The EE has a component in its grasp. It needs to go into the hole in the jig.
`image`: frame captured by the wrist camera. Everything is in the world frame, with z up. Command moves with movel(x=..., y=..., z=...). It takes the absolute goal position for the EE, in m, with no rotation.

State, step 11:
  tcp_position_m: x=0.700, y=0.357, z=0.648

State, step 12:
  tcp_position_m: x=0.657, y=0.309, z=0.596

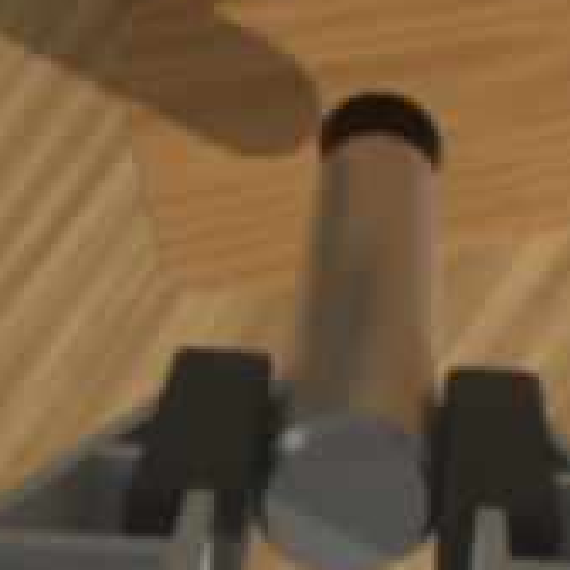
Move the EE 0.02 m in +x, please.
movel(x=0.677, y=0.309, z=0.596)
